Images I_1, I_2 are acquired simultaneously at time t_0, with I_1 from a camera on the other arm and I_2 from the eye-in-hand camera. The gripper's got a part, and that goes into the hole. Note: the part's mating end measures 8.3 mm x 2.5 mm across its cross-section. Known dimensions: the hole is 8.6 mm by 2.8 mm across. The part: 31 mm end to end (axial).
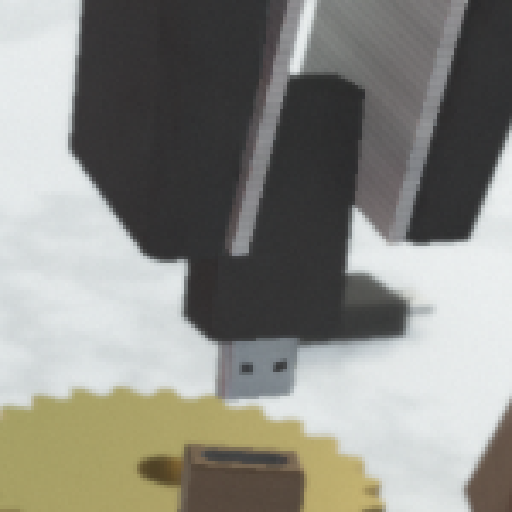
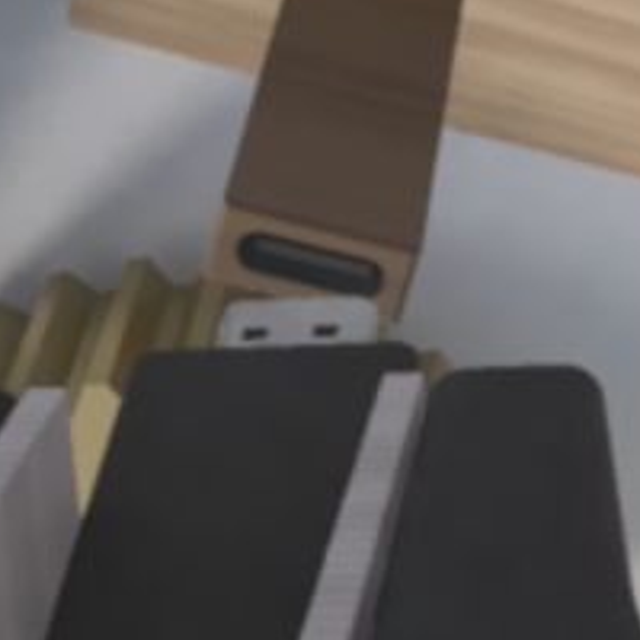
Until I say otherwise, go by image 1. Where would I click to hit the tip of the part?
(253, 394)
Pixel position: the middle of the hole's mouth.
(244, 457)
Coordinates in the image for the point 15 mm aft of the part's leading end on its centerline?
(268, 248)
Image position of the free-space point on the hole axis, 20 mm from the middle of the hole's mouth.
(263, 266)
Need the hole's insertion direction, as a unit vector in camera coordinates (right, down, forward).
[-0.05, 0.97, 0.22]
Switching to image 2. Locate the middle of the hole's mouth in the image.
(310, 265)
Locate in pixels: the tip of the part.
(301, 315)
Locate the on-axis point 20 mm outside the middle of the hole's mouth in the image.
(258, 490)
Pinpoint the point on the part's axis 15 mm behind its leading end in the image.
(260, 494)
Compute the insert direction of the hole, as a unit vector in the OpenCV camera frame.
[-0.01, -0.47, 0.88]
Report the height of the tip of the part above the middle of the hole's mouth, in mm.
7.5
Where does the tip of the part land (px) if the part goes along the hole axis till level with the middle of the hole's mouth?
(319, 238)
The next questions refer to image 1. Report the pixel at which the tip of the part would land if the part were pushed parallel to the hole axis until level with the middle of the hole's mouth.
(246, 465)
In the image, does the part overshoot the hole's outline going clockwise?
No.
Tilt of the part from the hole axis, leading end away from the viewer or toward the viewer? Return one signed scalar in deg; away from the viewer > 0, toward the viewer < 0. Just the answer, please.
-0.1
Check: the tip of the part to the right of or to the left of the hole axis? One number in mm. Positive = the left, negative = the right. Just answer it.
-0.3
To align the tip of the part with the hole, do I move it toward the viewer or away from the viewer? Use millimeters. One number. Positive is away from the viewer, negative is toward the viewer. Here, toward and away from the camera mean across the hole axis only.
1.9
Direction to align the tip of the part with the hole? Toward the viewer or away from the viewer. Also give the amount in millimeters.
1.9 mm away
